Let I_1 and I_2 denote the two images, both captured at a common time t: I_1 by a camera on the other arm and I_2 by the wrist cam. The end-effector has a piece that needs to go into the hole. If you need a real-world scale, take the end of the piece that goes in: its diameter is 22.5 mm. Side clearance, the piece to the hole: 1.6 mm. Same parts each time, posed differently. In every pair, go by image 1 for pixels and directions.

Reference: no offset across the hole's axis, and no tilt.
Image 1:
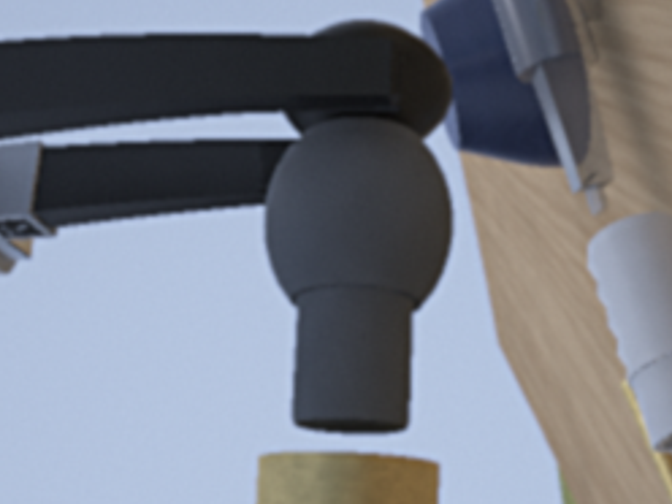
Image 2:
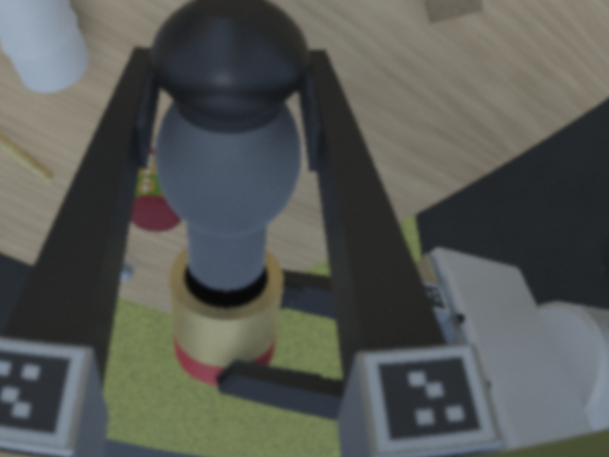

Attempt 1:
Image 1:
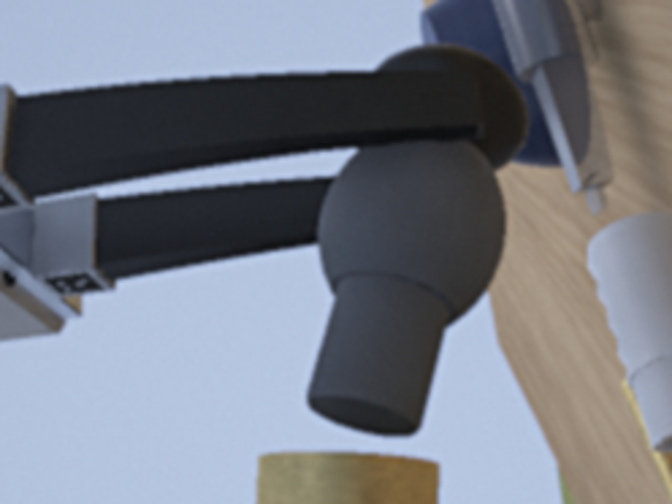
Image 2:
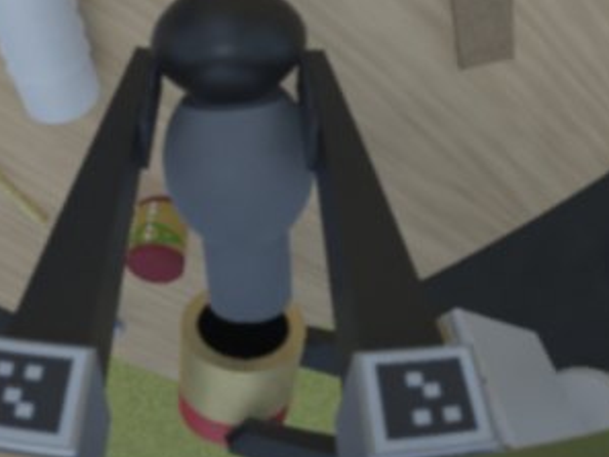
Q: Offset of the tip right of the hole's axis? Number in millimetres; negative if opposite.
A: 2
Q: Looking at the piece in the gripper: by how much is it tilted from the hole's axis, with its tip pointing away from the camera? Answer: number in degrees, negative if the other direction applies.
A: -8
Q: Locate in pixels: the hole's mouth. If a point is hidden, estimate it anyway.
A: [349, 461]

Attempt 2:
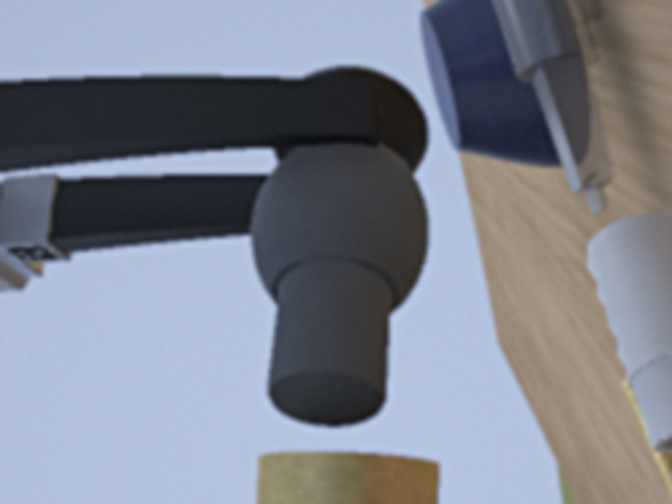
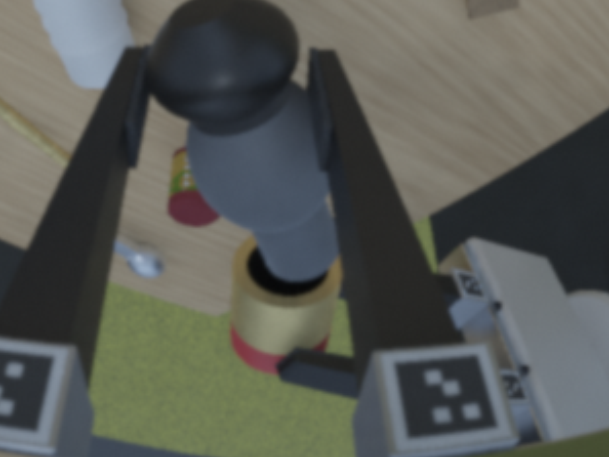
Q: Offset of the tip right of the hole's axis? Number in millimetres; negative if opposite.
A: -5
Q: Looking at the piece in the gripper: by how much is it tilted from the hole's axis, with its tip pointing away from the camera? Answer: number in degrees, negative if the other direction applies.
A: -20
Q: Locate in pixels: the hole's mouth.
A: [349, 461]

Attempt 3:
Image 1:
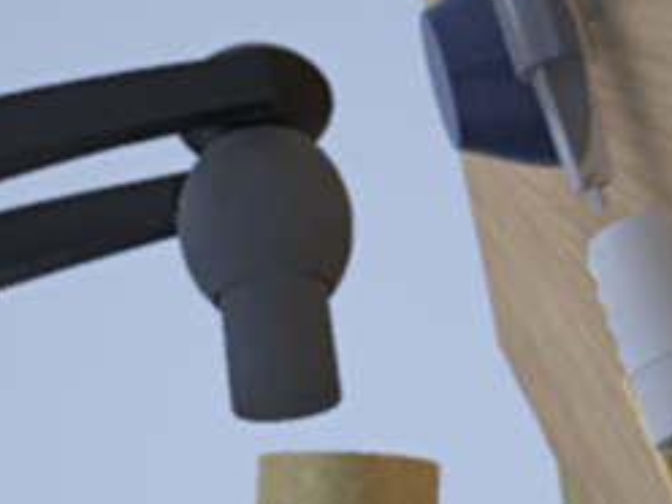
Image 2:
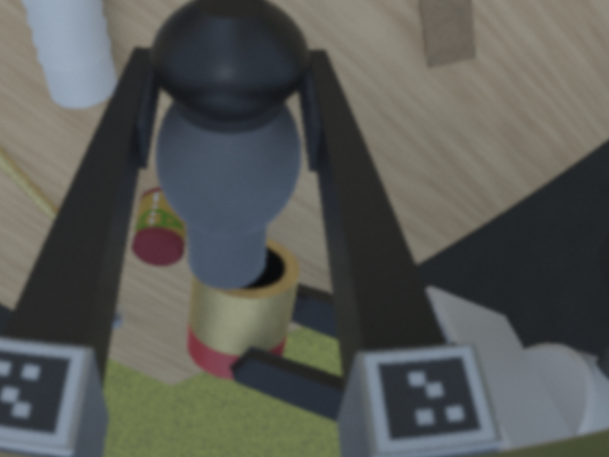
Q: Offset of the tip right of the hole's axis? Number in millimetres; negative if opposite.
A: -12
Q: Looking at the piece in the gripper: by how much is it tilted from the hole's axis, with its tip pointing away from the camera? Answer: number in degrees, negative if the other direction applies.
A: -6
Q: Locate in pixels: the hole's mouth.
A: [349, 461]

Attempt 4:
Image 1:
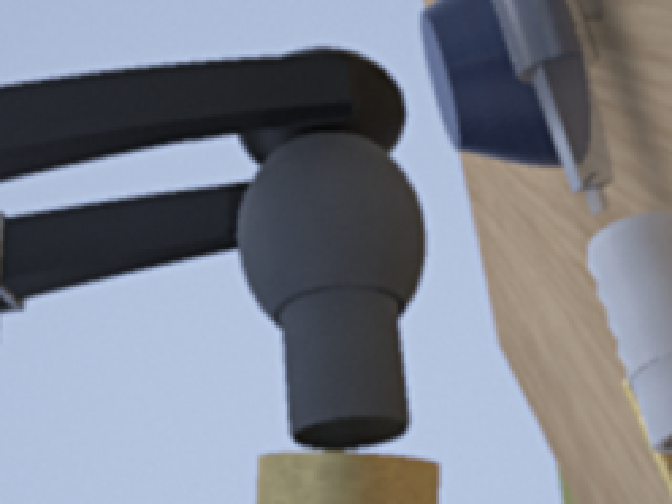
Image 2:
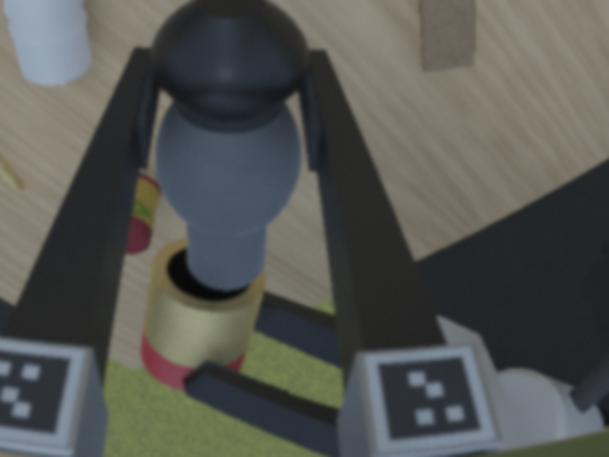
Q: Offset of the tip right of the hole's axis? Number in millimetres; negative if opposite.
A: 0
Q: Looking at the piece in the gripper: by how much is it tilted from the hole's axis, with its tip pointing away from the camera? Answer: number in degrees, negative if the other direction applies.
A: -9
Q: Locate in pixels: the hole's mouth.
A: [349, 461]
